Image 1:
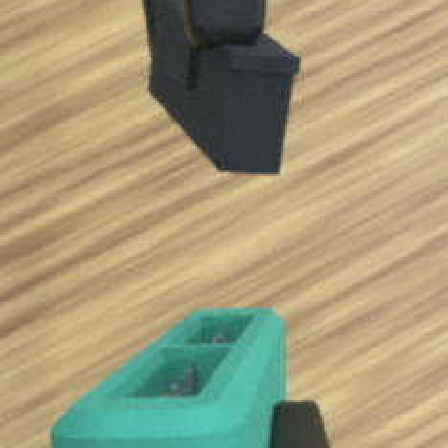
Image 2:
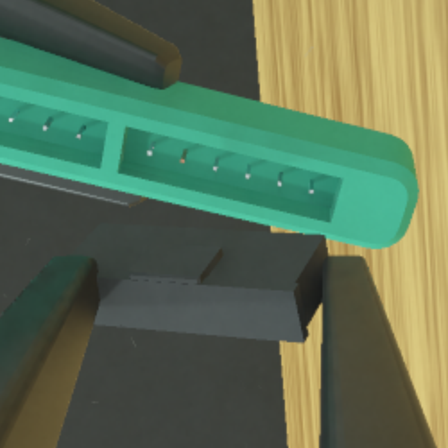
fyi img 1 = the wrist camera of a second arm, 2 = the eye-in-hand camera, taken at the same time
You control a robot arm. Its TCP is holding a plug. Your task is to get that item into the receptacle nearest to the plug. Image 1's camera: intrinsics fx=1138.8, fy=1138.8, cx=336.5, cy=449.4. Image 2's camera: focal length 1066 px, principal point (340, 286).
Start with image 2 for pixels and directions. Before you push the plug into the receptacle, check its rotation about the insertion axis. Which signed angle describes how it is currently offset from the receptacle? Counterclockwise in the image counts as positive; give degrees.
+23°
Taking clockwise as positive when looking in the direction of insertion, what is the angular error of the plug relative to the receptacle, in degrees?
-23°
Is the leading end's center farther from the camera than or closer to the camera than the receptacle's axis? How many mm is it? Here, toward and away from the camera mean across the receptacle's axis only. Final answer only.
0 mm
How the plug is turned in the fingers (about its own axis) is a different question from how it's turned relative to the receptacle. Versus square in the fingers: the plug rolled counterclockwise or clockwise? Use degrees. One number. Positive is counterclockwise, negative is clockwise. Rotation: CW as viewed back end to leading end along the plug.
+9
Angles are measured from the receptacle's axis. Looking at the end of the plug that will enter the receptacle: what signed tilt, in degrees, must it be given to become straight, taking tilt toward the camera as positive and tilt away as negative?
-11°
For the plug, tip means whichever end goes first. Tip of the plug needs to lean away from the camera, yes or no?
Yes
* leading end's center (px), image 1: (208, 131)
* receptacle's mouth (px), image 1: (215, 328)
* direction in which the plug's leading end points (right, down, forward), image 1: [-0.17, 0.86, 0.48]
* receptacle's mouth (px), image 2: (230, 175)
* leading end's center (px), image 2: (214, 250)
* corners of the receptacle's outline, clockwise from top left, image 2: (125, 126), (343, 178), (330, 223), (117, 173)
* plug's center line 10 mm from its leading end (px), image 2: (187, 286)
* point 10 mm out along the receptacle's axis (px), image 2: (225, 199)
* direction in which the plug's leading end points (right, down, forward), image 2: [0.32, -0.57, 0.76]
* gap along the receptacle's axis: 29 mm
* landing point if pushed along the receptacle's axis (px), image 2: (229, 177)
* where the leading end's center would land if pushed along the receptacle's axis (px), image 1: (217, 328)
